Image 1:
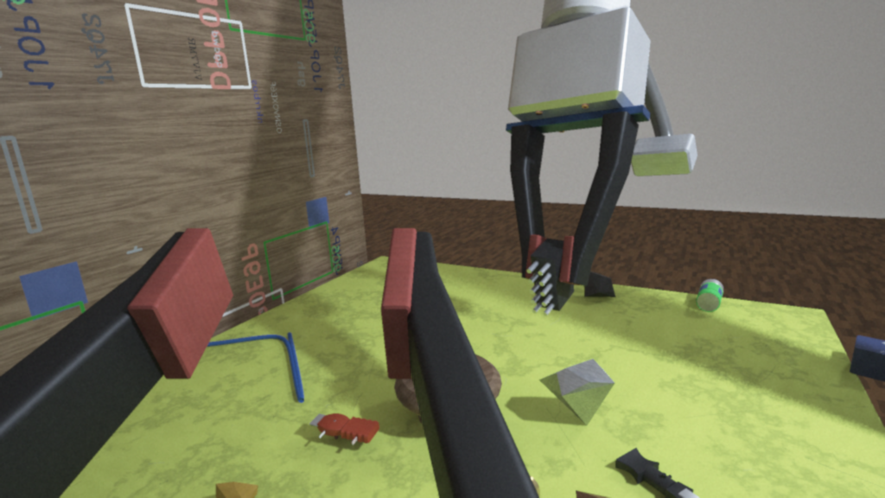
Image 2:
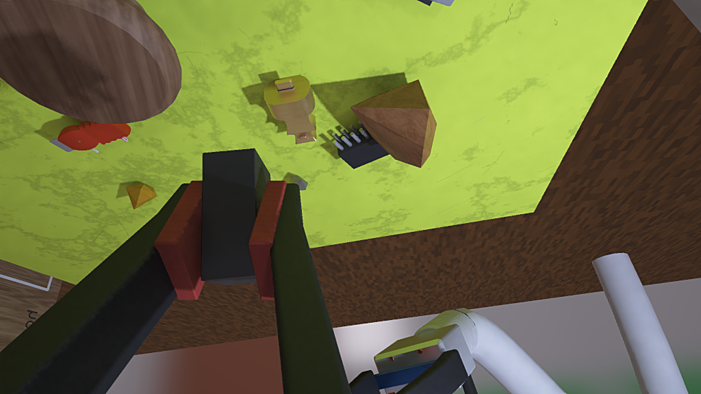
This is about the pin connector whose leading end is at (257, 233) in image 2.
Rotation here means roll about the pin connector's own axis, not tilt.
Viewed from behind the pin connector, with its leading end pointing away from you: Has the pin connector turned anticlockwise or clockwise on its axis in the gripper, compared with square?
anticlockwise
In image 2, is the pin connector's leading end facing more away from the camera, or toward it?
away
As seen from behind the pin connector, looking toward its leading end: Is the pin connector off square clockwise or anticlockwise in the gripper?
anticlockwise
